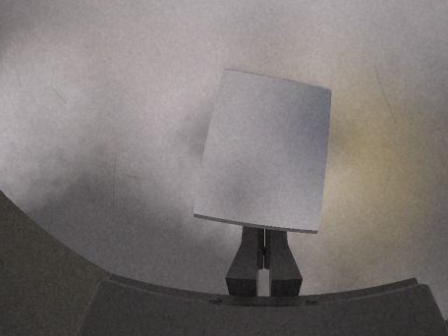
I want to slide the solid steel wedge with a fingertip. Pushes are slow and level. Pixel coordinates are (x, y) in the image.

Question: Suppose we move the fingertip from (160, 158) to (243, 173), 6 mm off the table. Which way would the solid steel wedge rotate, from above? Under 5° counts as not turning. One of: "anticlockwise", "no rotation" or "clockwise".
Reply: anticlockwise
